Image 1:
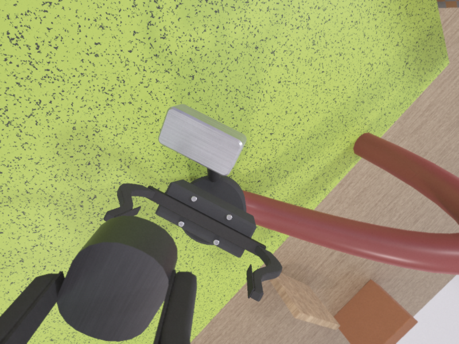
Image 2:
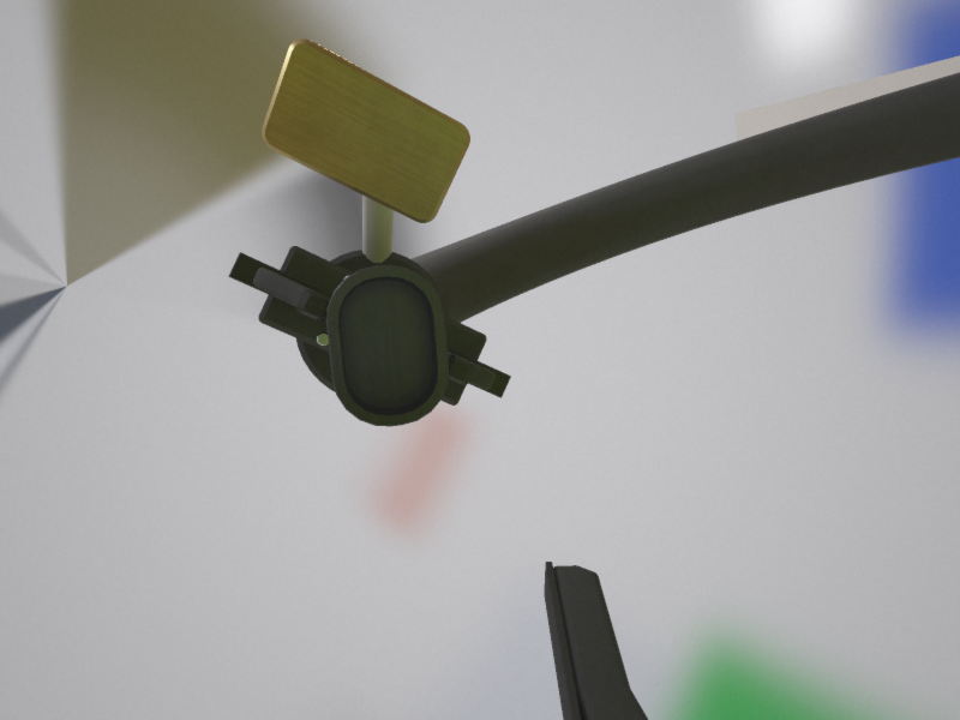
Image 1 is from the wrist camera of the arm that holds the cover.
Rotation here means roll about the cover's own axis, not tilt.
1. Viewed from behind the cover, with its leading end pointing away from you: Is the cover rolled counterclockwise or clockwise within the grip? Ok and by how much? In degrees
30° clockwise
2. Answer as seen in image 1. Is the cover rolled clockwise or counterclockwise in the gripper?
Clockwise
